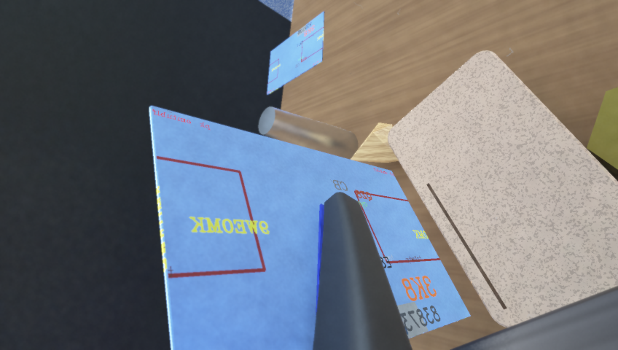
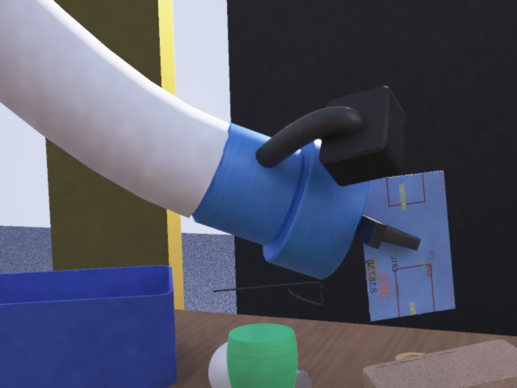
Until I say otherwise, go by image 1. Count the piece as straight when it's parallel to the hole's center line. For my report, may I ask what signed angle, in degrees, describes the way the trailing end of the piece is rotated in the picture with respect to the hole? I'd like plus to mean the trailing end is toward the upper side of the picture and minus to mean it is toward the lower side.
+2°
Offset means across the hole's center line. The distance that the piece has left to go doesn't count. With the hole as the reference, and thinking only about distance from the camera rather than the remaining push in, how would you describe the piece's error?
Further from the camera than the target
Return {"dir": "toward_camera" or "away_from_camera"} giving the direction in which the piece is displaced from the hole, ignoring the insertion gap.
{"dir": "away_from_camera"}
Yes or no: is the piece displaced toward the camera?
No
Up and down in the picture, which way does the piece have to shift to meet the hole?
Down
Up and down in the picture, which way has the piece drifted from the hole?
Up
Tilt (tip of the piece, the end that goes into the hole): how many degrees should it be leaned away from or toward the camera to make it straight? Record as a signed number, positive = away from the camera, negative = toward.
2°
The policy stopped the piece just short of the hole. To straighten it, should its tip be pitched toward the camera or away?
Its tip should be pitched away from the camera.
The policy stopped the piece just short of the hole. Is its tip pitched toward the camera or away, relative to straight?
Its tip is pitched toward the camera.
